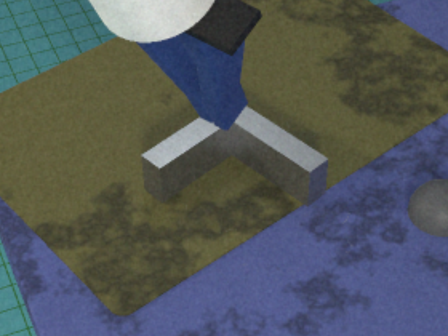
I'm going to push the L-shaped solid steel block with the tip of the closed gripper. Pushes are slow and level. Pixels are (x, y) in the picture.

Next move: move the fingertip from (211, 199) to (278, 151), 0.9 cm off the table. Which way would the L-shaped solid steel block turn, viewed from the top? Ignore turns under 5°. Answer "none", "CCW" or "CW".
CCW
